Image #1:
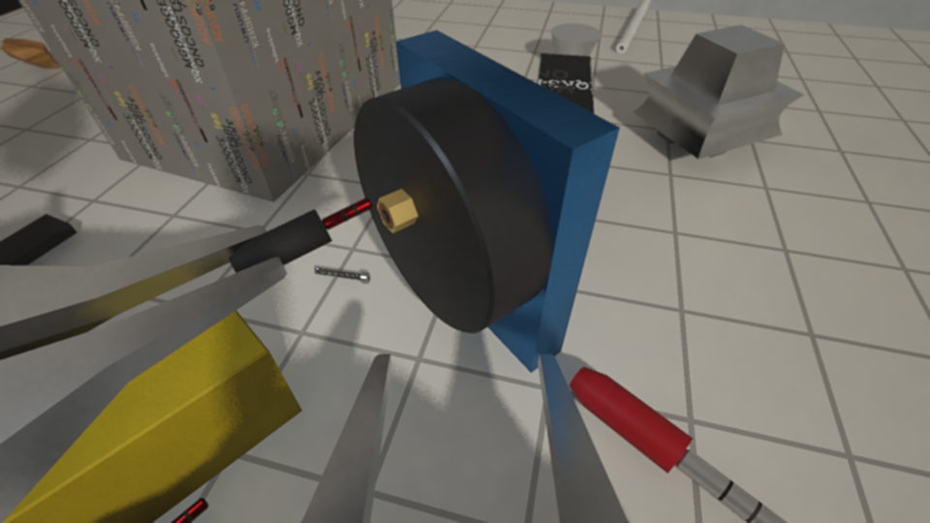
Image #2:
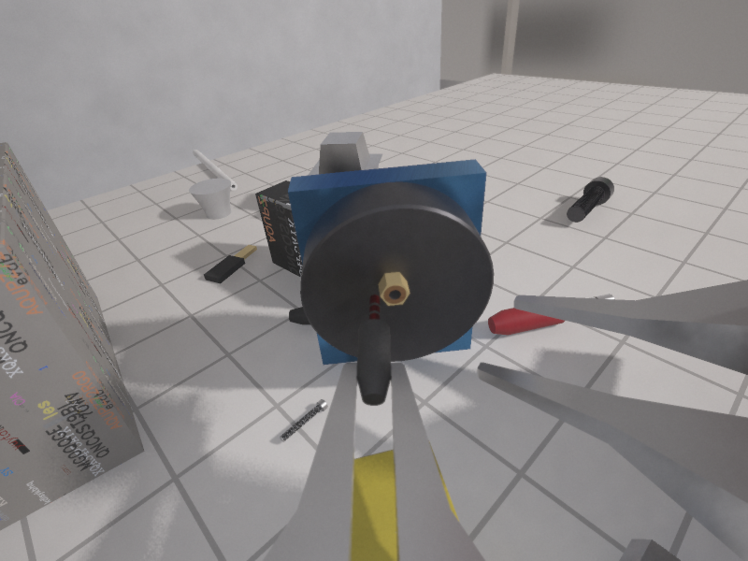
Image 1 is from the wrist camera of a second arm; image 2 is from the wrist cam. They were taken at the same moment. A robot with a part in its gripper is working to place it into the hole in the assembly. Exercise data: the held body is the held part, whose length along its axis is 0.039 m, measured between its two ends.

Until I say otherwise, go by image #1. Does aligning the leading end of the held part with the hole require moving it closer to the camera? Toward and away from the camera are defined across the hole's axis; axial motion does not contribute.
Yes

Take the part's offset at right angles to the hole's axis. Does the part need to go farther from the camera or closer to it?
Closer to the camera, by 4.9 mm.

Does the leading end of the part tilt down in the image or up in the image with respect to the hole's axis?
Up

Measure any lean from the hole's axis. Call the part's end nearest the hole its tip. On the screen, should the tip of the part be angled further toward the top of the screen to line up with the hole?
No

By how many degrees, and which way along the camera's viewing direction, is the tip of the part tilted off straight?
10° toward the camera

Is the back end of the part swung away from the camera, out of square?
Yes

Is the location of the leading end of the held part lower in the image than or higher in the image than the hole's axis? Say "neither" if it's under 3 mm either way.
Higher

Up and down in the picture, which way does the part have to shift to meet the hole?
Down
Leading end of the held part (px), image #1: [370, 202]
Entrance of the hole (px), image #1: [386, 216]
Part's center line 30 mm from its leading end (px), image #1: [267, 252]
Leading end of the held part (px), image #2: [374, 297]
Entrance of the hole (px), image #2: [395, 294]
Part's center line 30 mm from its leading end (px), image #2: [373, 372]
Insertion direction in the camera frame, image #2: [-0.08, -0.57, 0.81]
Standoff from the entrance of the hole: 0.9 mm
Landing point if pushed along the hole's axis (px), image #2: [374, 295]
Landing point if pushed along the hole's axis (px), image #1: [373, 201]

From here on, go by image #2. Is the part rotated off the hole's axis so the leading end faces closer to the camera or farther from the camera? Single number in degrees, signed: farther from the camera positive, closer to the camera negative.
-8

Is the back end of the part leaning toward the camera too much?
No
